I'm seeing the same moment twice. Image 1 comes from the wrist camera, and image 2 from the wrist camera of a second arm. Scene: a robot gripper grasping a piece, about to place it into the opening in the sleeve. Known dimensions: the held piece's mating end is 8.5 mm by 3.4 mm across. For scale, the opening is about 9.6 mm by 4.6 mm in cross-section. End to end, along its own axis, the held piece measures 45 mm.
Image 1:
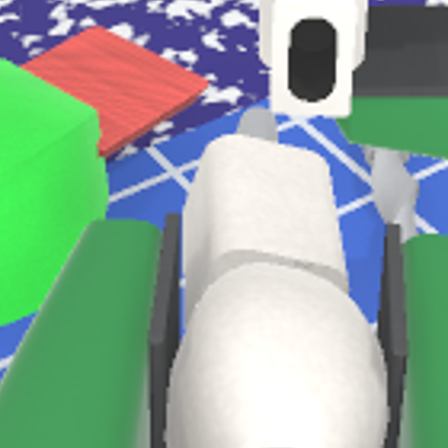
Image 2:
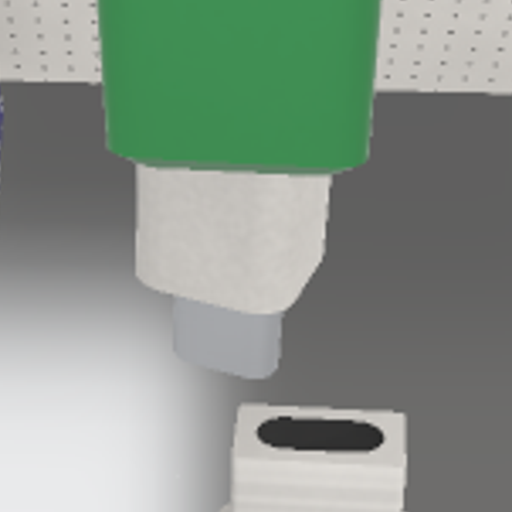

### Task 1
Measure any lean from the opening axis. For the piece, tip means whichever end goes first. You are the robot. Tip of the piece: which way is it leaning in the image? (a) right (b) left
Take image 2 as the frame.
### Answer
b
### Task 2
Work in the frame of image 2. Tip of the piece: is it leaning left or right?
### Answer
Left.
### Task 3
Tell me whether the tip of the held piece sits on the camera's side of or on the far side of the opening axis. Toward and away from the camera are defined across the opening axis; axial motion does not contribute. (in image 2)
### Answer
Far side
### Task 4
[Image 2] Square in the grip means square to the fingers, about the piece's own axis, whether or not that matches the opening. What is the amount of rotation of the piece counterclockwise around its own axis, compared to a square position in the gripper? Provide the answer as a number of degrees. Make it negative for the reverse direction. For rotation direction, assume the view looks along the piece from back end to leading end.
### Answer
-16
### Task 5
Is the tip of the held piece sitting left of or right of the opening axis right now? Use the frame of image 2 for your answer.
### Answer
Left
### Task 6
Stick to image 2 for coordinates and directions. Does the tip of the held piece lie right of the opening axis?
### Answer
No
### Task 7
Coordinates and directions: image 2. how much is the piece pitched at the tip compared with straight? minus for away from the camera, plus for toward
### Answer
-6°
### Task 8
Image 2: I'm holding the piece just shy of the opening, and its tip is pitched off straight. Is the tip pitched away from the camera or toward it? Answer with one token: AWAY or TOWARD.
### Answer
AWAY
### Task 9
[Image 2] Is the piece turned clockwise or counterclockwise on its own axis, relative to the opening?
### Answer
Clockwise
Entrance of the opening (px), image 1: [312, 60]
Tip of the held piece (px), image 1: [250, 141]
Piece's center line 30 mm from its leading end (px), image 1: [270, 356]
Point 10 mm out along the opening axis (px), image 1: [311, 122]
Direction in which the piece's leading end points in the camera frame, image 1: [-0.04, -0.50, 0.86]
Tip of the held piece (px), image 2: [224, 359]
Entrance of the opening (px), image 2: [320, 434]
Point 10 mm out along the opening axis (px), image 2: [326, 315]
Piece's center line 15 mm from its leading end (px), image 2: [235, 187]
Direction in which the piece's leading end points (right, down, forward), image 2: [-0.07, 0.82, 0.57]
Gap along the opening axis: 2.9 mm
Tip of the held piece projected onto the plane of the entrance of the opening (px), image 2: [224, 391]
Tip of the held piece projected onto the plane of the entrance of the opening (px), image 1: [251, 123]
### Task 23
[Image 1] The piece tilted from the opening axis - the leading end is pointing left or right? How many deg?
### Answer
Left, 6°
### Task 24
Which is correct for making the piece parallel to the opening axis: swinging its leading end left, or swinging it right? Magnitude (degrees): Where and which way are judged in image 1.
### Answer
Right, 6°
